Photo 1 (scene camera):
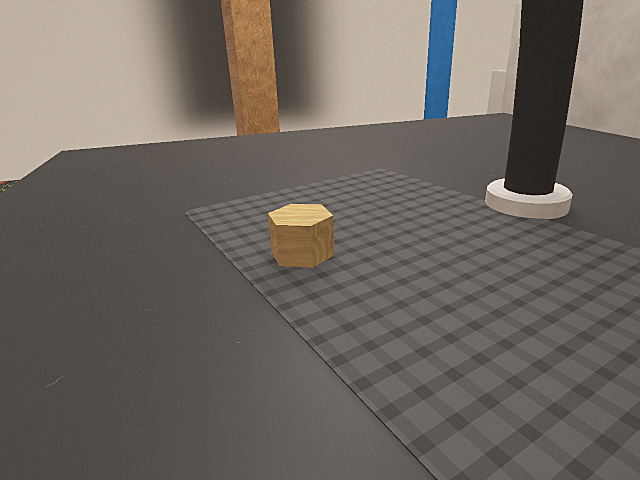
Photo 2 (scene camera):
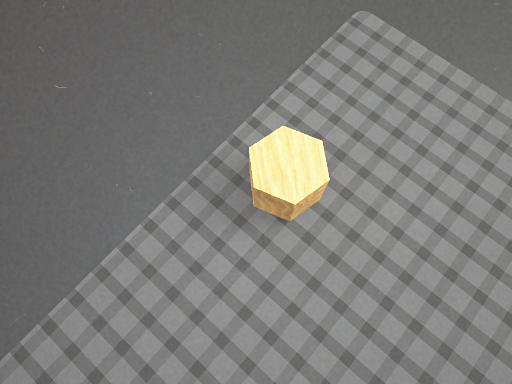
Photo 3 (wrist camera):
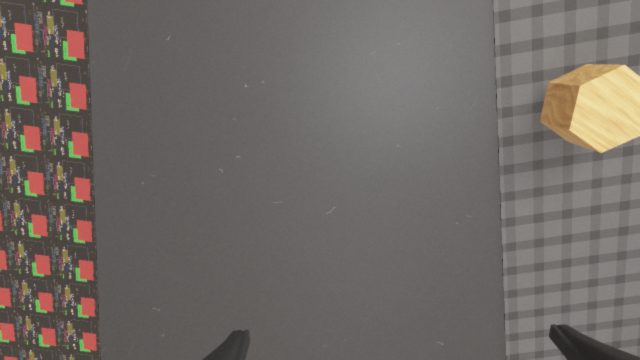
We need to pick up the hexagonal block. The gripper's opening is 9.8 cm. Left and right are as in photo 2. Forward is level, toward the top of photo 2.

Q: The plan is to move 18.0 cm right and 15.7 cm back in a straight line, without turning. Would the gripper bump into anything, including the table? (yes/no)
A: no
